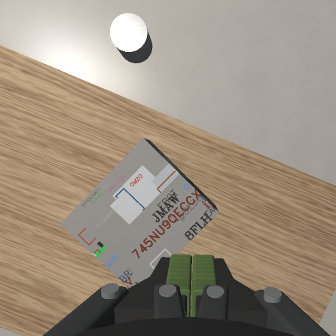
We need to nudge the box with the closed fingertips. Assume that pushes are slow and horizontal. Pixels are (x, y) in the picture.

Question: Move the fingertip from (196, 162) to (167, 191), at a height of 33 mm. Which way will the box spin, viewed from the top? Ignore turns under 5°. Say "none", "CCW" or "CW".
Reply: none
